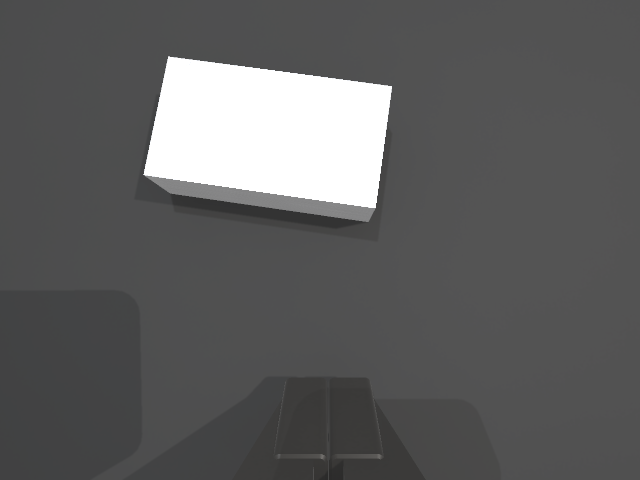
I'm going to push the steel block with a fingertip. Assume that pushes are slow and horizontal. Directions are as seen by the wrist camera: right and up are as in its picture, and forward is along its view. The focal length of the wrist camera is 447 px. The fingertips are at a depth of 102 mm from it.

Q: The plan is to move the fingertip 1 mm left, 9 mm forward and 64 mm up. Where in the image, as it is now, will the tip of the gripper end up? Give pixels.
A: (325, 128)

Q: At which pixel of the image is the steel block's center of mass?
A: (273, 143)

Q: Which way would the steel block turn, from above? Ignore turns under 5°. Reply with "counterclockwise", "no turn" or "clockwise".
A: counterclockwise

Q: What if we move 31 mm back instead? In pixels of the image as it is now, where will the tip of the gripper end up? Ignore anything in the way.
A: (331, 467)

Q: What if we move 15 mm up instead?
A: (328, 330)

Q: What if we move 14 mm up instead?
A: (328, 335)

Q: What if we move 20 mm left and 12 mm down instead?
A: (240, 448)

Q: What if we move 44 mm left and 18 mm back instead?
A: (94, 429)
